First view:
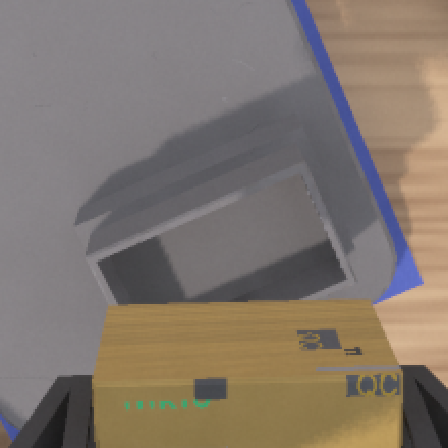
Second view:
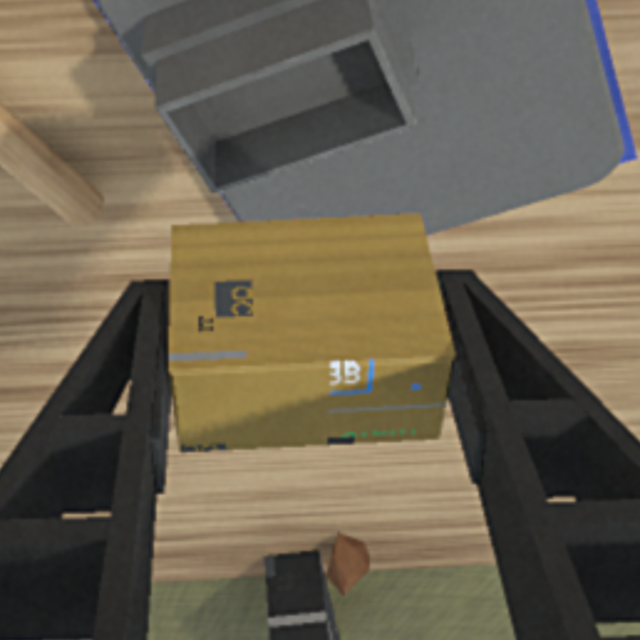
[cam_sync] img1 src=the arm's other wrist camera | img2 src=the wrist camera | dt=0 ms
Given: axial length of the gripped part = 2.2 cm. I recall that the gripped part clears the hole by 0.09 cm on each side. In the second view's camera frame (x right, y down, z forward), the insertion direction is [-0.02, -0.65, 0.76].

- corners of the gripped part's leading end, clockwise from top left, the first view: (112, 307), (364, 300), (363, 417), (118, 423)
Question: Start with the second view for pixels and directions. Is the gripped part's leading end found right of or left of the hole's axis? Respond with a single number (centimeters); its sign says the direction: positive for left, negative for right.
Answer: 0.05
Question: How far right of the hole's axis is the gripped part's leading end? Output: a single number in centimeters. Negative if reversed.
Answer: -0.05
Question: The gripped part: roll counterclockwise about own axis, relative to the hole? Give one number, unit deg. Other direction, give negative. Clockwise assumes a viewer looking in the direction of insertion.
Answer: -22.6
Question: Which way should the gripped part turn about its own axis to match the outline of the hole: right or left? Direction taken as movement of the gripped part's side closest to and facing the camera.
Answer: left
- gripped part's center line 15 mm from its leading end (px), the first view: (245, 420)
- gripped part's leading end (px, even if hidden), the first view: (239, 363)
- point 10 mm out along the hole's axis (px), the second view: (291, 162)
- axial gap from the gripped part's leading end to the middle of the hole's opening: 3.01 cm
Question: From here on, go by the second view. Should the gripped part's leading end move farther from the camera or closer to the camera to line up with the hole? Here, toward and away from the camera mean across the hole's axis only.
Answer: farther
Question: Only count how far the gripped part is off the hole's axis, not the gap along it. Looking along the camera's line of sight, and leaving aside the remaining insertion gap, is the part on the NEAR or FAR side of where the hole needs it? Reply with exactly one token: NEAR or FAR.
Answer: NEAR
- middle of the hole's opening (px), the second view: (287, 118)
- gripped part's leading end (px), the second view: (295, 259)
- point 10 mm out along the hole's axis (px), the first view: (225, 293)
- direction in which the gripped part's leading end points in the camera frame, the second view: [-0.04, -0.64, 0.76]
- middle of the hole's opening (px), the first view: (222, 270)
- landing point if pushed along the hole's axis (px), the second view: (283, 110)
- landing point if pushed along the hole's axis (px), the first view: (226, 280)
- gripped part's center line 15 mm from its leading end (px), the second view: (305, 355)
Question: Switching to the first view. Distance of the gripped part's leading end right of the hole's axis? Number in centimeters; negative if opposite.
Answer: 0.04
